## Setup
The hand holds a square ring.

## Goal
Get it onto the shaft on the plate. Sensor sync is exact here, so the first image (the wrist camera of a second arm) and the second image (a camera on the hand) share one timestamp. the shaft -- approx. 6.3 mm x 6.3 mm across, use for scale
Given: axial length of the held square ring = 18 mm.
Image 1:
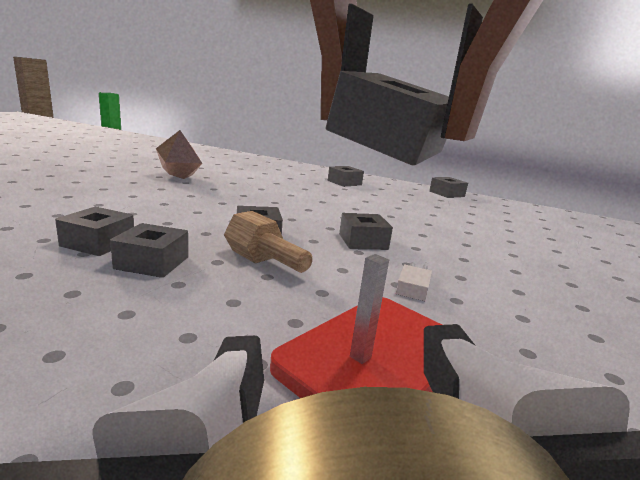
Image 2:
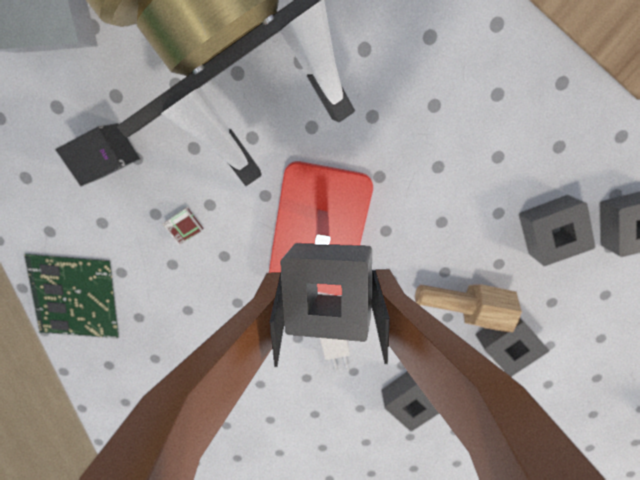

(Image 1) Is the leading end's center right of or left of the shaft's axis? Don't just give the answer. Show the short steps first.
Leading end at (385, 141), shaft at (377, 258)
Gap along the axis ≈ 41.4 mm
Pushed straight on, it lands at (367, 255)
Its miss has a component of 10.4 px left
Scale that way ≈ 2.76 px/mm
Offset = 10.4 / 2.76 = 3.8 mm
=> left
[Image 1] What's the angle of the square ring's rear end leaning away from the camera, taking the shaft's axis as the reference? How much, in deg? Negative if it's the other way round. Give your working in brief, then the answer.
If it were straight, the square ring would be seen about 84° from end-on
It's seen about 77° from end-on
Its rear end leans 84 - 77 = 7° closer to the camera, so its leading end points farther from the camera
=> -7
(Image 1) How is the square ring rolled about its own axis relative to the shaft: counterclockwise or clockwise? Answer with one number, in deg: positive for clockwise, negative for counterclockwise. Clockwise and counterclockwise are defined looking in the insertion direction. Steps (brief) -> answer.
Across its leading end, its midline runs from (345, 125) to (429, 158)
Matched to the shaft, that would run from (350, 124) to (425, 159)
So it's rolled about 13° counterclockwise
=> -13
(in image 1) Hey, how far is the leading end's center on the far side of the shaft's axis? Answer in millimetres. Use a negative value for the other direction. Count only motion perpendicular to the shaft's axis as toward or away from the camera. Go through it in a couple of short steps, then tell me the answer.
Image 1: leading end at (385, 141), shaft at (377, 258)
Image 2: leading end at (332, 280), shaft at (322, 242)
Let g be the gap along the axis, d the offset away from image 1's camera, and s the offset to the right in image 1
s ≈ -3.8 mm
In image 1 it looks 38.9 mm out along the axis: 0.92 g + 0.38 d + 0.01 s = 38.9
In image 2 it looks 15.5 mm out along the axis: 0.37 g + 0.87 d + 0.33 s = 15.5
Solving: g = 41.7 mm, d = 1.5 mm
=> 1.5
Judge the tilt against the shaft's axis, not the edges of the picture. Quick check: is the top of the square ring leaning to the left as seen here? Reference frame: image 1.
No.
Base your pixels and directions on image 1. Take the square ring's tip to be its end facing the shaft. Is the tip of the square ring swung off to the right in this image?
No.
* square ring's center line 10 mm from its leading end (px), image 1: (396, 111)
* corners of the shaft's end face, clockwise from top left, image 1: (365, 257), (375, 253), (389, 259), (379, 263)
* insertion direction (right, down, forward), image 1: [-0.10, 0.93, 0.35]
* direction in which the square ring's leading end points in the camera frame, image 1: [-0.24, 0.84, 0.48]
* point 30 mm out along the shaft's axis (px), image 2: (322, 267)
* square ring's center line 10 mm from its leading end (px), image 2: (328, 291)
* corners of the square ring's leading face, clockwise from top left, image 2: (293, 242), (372, 245), (371, 318), (296, 312)
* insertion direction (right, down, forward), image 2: [0.01, -0.36, 0.93]
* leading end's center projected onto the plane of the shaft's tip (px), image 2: (330, 242)
